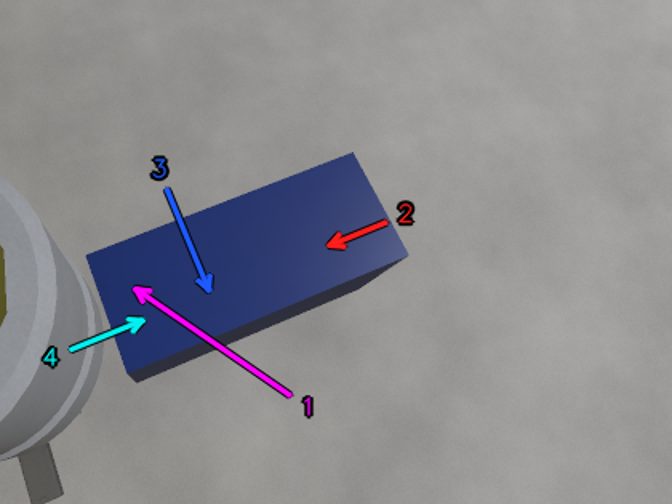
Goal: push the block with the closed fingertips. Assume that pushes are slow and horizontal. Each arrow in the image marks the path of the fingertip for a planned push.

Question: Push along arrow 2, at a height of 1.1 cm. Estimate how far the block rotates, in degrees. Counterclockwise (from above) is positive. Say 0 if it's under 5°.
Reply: 0
